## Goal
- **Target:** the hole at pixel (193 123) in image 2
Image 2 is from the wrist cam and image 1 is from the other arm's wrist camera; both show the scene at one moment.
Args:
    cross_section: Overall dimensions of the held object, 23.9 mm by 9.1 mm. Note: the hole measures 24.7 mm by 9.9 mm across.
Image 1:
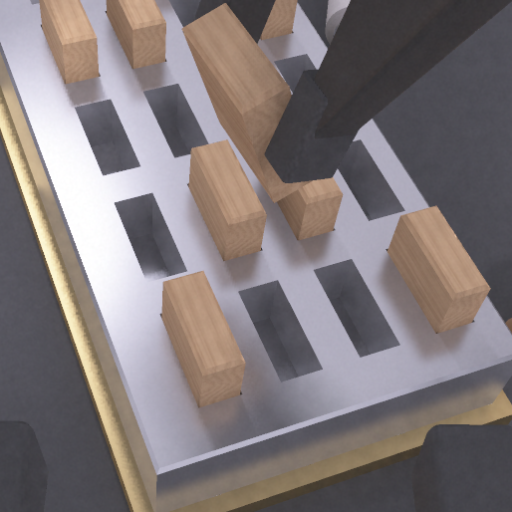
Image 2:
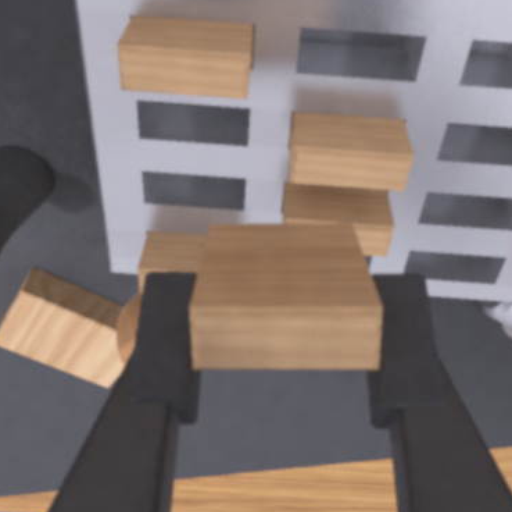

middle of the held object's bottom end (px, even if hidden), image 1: [266, 152]
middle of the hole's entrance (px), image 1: [279, 329]
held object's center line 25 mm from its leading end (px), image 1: [238, 71]
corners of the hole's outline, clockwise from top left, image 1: [237, 291], [277, 279], [323, 369], [280, 382]
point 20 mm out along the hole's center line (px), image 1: [291, 277]
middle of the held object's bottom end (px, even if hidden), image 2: [281, 246]
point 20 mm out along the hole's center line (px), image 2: [180, 177]
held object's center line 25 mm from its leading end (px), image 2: [284, 322]
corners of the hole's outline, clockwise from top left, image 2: [136, 99], [250, 108], [248, 146], [139, 138]
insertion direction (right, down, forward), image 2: [0.05, -0.62, 0.79]
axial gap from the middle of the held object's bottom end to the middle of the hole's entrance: 36.1 mm
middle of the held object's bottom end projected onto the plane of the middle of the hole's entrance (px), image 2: [283, 134]
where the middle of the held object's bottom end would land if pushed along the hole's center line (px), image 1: [249, 259]
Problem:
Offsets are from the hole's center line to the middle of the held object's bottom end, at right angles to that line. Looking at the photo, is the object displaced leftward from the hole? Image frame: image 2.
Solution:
No
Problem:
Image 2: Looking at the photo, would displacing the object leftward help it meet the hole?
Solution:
Yes
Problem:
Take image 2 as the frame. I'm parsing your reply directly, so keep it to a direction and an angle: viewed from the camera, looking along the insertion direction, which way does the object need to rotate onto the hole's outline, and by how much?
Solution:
clockwise 4.9°
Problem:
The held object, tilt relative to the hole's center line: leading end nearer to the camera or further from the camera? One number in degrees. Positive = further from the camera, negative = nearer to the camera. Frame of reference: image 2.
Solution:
19.2
